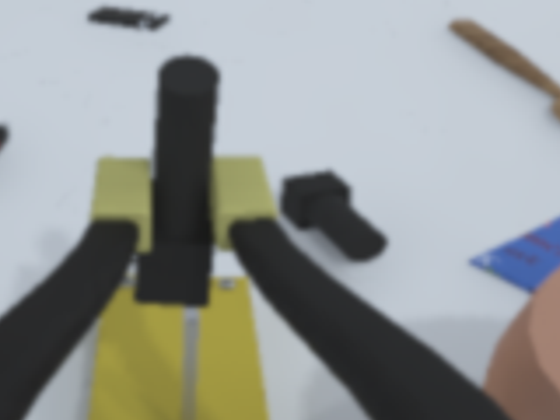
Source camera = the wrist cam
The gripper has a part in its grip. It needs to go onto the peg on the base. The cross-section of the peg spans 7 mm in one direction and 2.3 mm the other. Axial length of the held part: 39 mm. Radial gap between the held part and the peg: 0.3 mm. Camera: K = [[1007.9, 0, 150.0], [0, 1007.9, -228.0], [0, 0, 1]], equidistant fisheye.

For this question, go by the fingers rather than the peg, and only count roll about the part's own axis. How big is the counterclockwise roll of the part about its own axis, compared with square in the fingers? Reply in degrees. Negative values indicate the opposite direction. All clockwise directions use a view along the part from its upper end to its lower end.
-4.2

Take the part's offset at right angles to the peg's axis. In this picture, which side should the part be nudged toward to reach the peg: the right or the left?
It should be nudged toward the right.

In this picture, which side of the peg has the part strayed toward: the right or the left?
It has strayed toward the left.

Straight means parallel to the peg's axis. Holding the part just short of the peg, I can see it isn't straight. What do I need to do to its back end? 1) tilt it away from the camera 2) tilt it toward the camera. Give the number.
1

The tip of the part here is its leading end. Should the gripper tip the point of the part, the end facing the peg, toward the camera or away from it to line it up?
Toward the camera
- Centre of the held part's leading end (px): [173, 275]
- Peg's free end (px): [191, 309]
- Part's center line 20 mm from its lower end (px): [181, 179]
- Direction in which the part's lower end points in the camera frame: [-0.05, 0.98, 0.19]
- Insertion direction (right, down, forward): [-0.01, 1.00, 0.03]
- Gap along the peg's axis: 9 mm
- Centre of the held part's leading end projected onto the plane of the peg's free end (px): [172, 317]
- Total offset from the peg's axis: 4 mm
